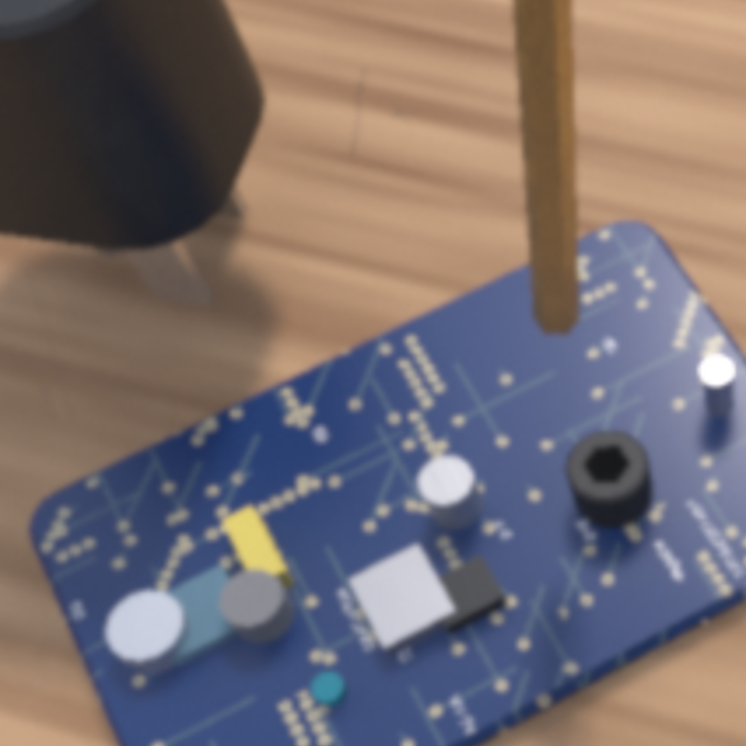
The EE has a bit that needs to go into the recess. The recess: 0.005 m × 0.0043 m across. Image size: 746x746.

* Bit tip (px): (556, 320)
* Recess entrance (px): (606, 464)
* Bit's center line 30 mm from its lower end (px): (545, 64)
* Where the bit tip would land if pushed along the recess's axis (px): (582, 419)
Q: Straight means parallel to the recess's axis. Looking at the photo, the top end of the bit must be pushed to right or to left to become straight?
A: left
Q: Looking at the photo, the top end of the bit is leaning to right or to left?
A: right
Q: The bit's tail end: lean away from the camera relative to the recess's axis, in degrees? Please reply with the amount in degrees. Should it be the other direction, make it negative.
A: +2
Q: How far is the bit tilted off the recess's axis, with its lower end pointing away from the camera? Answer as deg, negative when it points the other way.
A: -2
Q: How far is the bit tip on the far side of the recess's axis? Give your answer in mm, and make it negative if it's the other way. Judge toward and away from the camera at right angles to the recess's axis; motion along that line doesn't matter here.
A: +5.8
